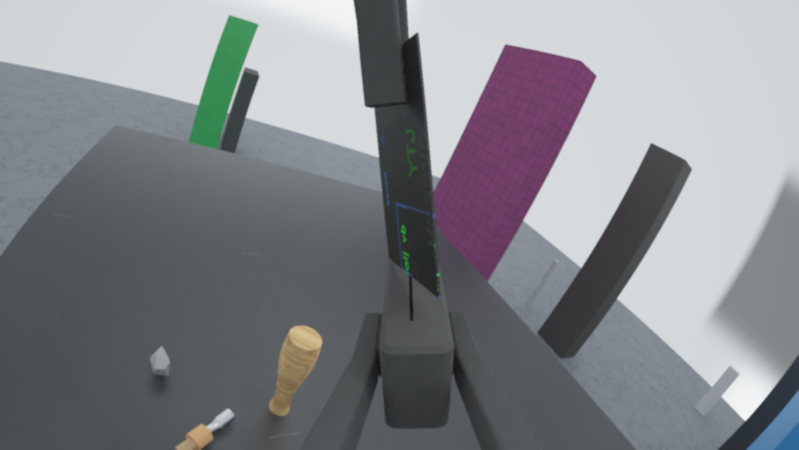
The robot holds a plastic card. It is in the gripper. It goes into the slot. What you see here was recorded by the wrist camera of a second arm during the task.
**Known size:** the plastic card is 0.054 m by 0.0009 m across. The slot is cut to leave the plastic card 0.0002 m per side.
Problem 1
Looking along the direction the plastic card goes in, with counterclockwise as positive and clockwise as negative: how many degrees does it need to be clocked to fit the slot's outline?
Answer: -21°
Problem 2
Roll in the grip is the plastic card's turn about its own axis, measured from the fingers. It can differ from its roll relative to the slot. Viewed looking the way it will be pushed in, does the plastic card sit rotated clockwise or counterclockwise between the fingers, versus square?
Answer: counterclockwise
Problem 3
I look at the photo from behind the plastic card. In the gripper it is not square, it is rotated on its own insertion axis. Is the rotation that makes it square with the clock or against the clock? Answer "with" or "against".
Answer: with
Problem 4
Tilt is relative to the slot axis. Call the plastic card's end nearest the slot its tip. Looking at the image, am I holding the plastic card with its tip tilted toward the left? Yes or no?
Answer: No
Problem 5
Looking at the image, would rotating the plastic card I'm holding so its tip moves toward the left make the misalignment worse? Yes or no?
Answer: No
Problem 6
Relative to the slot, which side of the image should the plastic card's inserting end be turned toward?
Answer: Left
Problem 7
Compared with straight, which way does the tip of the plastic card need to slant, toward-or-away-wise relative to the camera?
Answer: Away from the camera
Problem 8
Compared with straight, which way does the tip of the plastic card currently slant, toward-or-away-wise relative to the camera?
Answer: Toward the camera
